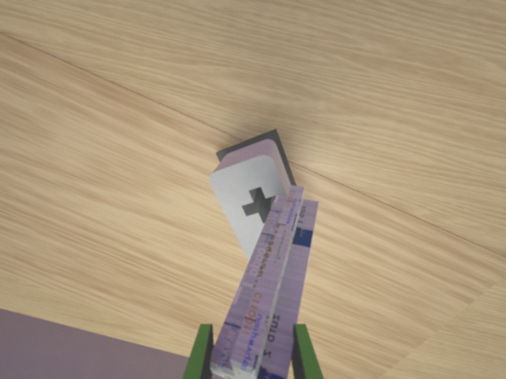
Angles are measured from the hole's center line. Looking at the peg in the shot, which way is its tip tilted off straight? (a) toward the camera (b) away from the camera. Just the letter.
a
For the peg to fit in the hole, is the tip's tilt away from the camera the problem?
No
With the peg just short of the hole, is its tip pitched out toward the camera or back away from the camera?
Out toward the camera
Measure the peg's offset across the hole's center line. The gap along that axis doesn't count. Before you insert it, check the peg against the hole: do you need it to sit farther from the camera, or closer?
Farther
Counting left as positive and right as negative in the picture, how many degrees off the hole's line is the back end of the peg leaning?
11.8°
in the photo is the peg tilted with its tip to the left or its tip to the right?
right
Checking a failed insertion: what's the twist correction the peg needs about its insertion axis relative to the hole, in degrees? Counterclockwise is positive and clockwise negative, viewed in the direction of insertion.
21.7°
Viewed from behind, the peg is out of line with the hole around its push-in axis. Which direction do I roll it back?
Counterclockwise
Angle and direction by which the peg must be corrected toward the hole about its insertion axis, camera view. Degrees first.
21.7° counterclockwise
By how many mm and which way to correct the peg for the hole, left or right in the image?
24.4 mm left
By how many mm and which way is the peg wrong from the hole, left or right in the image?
24.4 mm right
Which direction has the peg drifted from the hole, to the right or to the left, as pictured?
It has drifted to the right.
